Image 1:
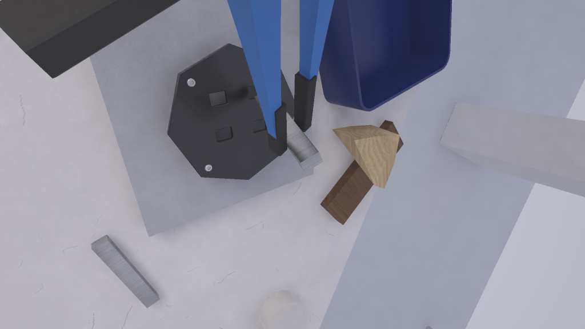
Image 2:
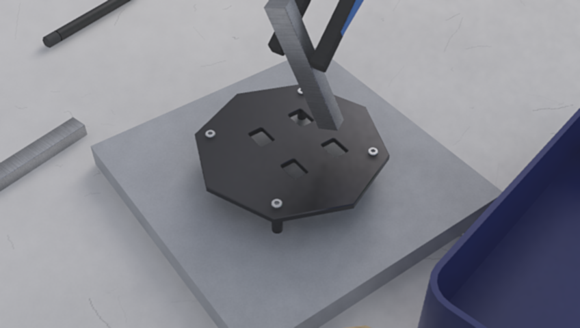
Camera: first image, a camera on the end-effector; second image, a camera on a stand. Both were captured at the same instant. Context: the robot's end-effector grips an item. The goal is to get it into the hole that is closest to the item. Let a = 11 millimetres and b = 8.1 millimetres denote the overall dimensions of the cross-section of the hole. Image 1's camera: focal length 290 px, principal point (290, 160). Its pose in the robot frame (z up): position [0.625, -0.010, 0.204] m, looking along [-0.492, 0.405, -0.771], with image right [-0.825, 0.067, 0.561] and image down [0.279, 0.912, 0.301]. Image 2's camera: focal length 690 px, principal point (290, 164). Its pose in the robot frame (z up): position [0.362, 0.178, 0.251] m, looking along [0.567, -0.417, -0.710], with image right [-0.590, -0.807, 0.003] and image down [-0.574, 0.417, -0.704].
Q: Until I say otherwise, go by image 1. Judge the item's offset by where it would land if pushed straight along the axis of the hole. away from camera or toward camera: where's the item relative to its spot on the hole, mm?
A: toward camera, 2 mm
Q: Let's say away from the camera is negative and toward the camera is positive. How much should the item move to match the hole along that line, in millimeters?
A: -2 mm
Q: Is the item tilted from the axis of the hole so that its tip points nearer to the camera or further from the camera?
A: further
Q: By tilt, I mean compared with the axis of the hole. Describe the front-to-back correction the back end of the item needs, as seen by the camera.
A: Leaning away from the camera
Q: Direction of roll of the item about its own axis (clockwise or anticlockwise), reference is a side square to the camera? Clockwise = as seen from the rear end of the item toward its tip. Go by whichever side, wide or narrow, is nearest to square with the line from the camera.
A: clockwise
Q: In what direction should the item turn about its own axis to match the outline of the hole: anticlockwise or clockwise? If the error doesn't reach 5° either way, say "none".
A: clockwise
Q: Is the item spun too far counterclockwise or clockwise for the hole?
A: Counterclockwise
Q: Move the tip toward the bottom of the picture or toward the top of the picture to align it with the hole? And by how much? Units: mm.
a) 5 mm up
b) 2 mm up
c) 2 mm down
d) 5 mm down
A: b
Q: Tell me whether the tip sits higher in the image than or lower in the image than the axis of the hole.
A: lower
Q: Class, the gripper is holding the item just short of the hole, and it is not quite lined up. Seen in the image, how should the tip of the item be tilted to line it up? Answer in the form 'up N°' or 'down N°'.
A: down 20°
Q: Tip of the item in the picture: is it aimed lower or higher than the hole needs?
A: higher
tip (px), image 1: (263, 97)
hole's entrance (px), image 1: (256, 91)
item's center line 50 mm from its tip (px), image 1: (296, 141)
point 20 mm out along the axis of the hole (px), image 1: (271, 95)
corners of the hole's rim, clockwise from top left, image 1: (247, 87), (262, 84), (264, 96), (249, 99)
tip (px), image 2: (331, 123)
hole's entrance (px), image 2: (334, 147)
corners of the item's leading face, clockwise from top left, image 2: (324, 117), (344, 119), (337, 130), (318, 128)
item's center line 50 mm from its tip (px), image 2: (293, 37)
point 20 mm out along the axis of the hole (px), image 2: (336, 115)
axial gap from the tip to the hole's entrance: 14 mm
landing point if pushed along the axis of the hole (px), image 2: (329, 146)
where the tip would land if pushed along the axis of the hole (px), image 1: (253, 94)
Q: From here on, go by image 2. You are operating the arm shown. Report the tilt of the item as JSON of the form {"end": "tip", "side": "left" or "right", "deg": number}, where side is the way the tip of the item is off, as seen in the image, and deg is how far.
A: {"end": "tip", "side": "right", "deg": 20}
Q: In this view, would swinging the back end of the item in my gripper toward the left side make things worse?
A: Yes
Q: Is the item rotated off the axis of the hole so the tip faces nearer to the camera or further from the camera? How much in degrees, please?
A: further, 3°
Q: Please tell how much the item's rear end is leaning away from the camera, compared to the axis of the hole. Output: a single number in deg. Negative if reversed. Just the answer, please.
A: -3
